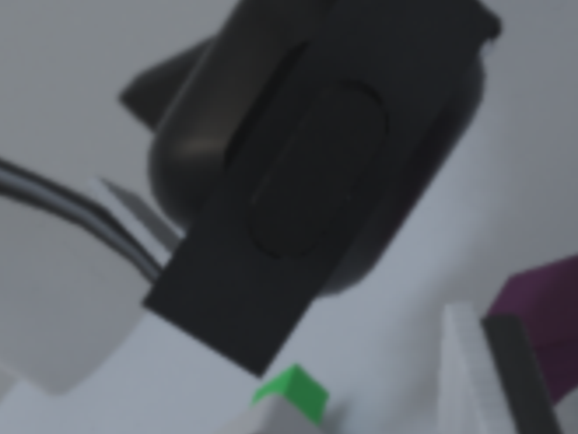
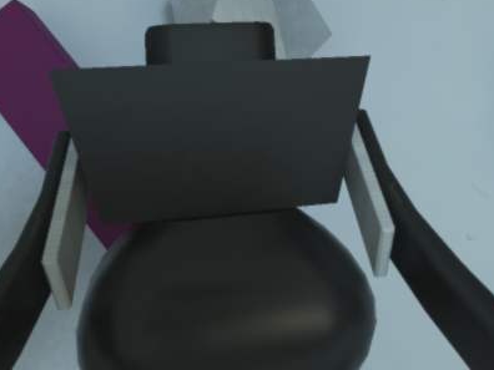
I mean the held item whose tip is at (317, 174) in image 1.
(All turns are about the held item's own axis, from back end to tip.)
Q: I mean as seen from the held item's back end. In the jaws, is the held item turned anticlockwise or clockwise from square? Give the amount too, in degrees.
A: Clockwise, 6°

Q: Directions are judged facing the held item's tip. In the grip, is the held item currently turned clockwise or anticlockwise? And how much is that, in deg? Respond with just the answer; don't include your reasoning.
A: Anticlockwise, 6°
